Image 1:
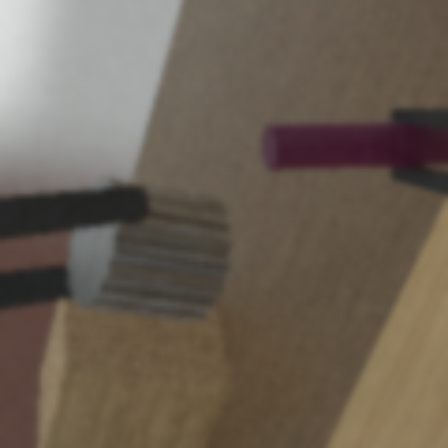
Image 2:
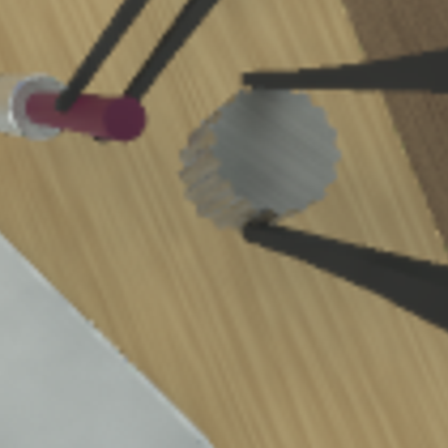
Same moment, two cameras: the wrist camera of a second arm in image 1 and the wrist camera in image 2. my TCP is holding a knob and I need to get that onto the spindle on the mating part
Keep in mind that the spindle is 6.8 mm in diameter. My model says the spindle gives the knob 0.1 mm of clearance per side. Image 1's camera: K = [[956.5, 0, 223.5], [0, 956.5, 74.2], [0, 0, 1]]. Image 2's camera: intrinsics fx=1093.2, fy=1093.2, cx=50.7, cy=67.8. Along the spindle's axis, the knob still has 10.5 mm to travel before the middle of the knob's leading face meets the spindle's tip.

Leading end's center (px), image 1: (201, 258)
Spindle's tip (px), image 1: (268, 147)
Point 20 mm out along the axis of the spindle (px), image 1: (130, 150)
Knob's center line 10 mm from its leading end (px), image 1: (135, 247)
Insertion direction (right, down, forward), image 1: [0.97, 0.00, 0.26]
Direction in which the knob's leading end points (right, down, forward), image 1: [0.88, 0.22, 0.42]
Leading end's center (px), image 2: (237, 172)
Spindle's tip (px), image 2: (125, 119)
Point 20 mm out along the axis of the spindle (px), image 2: (169, 125)
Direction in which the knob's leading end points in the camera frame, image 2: [-0.15, 0.29, 0.95]
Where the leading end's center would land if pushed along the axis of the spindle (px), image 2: (209, 166)
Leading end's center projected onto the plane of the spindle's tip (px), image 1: (273, 254)
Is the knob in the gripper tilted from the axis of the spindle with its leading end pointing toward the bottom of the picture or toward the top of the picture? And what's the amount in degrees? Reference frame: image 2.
15 degrees down
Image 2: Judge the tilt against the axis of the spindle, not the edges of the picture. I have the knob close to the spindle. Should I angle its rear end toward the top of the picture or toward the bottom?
Bottom
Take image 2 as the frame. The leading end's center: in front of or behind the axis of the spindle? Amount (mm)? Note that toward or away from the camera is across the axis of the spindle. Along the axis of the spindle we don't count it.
14.4 mm behind
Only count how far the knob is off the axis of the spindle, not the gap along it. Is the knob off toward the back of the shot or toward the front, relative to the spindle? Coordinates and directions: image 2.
Toward the back
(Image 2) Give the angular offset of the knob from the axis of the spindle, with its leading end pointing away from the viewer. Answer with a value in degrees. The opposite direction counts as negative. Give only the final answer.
7
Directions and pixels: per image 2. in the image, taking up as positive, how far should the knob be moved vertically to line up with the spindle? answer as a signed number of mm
+4.6 mm
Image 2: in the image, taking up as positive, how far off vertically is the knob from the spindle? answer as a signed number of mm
-4.6 mm
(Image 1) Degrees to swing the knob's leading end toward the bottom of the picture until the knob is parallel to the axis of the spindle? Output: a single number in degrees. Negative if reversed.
-11
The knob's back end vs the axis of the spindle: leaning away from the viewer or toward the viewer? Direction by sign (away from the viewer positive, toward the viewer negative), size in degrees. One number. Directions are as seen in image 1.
-12
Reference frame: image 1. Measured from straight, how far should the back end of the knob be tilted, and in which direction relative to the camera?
12°, away from the camera
